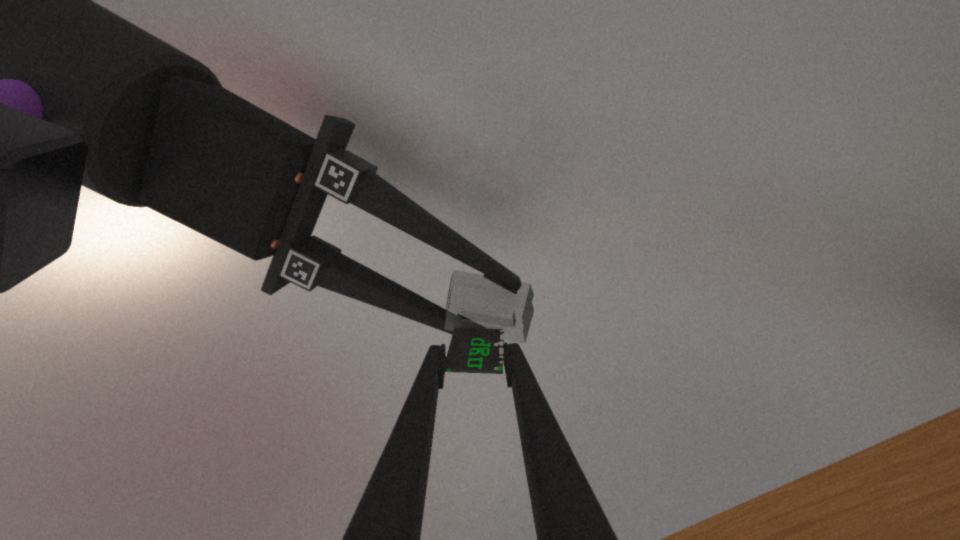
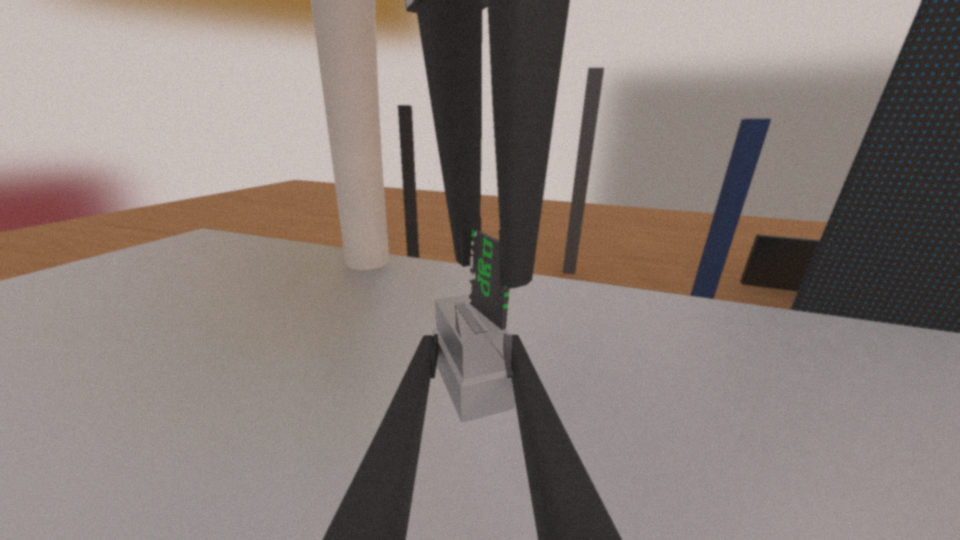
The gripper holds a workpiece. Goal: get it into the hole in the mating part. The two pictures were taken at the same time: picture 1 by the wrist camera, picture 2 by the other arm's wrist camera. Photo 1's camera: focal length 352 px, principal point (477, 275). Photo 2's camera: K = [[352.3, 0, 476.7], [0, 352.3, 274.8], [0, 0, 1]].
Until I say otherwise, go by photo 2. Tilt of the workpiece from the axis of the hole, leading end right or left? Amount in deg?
2.9° left
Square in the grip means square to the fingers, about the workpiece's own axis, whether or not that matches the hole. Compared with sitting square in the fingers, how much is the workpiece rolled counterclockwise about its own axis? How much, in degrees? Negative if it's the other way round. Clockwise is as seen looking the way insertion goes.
+0.2
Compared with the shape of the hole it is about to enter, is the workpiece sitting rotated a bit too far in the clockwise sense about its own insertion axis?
No
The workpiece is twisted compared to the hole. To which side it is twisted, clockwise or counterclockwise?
Counterclockwise
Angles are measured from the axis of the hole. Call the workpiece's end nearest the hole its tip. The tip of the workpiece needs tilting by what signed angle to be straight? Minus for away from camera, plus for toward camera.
+2.0°
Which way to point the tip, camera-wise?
Toward the camera.
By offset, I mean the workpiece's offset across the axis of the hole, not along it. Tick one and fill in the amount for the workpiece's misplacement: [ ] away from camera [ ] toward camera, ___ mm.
Toward camera, 1.3 mm
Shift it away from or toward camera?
Away
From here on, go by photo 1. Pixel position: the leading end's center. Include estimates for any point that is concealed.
(479, 330)
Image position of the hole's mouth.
(488, 320)
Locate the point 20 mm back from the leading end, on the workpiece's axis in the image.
(475, 353)
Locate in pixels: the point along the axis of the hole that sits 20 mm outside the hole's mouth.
(488, 341)
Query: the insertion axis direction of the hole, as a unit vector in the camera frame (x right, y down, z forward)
[0.03, -0.35, 0.94]
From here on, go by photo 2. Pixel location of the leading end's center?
(486, 315)
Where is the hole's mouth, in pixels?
(469, 315)
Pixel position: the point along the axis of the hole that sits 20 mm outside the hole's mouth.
(468, 268)
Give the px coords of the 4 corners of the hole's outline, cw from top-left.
(455, 303), (464, 302), (486, 330), (475, 332)
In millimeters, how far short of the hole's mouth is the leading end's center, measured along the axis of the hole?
0.8 mm
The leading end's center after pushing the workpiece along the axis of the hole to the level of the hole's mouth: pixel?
(486, 317)
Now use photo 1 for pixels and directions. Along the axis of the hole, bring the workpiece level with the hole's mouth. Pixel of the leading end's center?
(479, 329)
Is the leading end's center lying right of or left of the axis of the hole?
left
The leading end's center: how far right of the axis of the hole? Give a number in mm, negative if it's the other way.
-4.4
